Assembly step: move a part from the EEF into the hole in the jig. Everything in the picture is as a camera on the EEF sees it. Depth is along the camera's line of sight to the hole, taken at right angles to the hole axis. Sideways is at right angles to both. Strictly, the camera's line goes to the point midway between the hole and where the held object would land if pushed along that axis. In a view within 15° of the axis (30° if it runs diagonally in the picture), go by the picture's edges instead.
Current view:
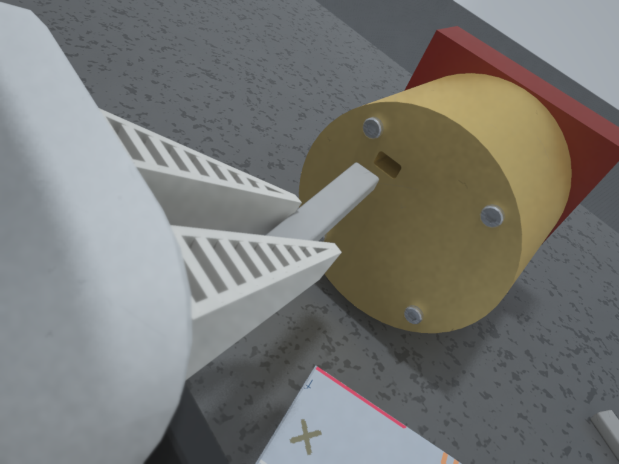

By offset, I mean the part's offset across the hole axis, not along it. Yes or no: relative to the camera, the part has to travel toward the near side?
No
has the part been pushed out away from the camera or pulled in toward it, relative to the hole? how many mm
pulled in toward the camera, 1.0 mm
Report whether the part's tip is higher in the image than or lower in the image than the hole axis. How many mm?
higher, 0.4 mm
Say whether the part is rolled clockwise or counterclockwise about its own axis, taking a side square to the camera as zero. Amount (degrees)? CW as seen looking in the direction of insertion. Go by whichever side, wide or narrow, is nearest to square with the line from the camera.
counterclockwise, 18°
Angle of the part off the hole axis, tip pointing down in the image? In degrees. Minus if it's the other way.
-8
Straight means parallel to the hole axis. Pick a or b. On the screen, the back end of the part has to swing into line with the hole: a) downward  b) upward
b
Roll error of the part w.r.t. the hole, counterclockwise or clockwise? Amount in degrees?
clockwise, 1°
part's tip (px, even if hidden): (364, 175)
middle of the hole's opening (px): (387, 165)
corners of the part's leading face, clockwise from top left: (356, 162), (378, 178), (372, 189), (351, 173)
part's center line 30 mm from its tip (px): (311, 222)
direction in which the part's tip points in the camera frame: [0.55, -0.49, 0.68]
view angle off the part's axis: 39°
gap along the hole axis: 15.5 mm
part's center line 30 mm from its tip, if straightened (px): (307, 207)
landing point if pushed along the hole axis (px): (389, 162)
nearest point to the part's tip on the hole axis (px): (363, 178)
